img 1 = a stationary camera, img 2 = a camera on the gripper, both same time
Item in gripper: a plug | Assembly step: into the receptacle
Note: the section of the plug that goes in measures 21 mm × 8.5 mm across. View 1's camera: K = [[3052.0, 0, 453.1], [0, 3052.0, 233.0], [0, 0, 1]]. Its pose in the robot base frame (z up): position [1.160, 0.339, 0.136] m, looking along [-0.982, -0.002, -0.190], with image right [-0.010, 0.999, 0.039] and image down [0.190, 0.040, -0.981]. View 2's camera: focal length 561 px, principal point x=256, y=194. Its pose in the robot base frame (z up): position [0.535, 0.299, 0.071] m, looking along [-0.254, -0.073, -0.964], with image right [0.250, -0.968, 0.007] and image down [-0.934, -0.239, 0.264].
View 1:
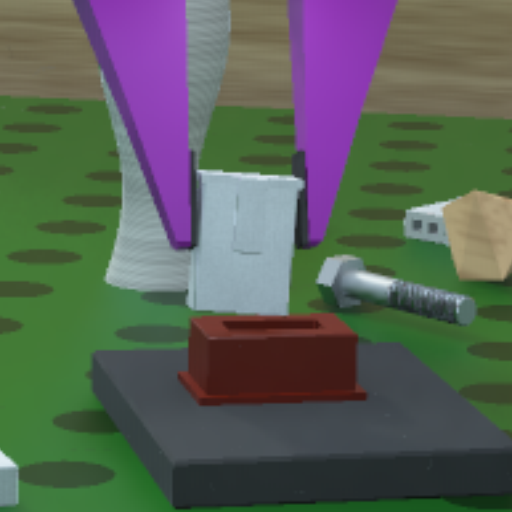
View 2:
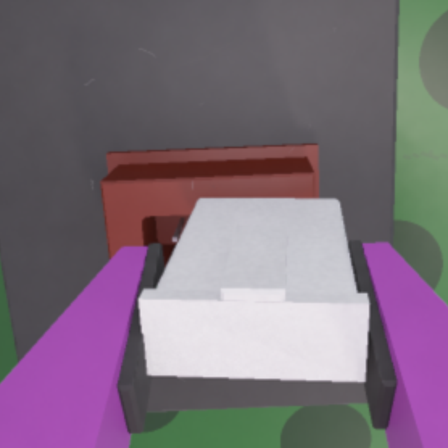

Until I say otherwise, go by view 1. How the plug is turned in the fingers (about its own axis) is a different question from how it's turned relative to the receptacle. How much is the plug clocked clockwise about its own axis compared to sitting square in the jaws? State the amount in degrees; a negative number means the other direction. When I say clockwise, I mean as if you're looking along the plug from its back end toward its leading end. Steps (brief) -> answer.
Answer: Across its leading end, its midline runs from x=189, y=308 to x=283, y=314
Square in the fingers, that would run from x=189, y=308 to x=283, y=314
So it's rolled about 0°
=> 0
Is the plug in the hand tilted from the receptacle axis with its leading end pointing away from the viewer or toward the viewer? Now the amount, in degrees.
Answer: Toward, 5 degrees
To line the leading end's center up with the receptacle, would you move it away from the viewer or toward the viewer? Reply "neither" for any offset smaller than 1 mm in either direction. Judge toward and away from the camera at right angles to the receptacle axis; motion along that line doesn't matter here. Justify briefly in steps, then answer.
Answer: View 1: leading end at x=236, y=311, receptacle at x=273, y=324
View 2: leading end at x=268, y=224, receptacle at x=211, y=241
Let g be the gap along the axis, d the offset away from view 1's camera, and s the offset to the right in view 1
s ≈ -8.0 mm
In view 1 it looks 2.7 mm out along the axis: 0.98 g + 0.22 d = 2.7
In view 2 it looks -4.1 mm out along the axis: 0.35 g + 0.94 d + 0.02 s = -4.1
Solving: g = 4.0 mm, d = -5.7 mm
=> Away
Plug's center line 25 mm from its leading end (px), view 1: x=246, y=197
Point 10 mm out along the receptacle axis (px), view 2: x=206, y=265
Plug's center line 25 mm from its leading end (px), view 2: x=256, y=314
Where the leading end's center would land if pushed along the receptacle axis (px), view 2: x=267, y=216
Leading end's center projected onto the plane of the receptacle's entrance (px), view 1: x=236, y=329
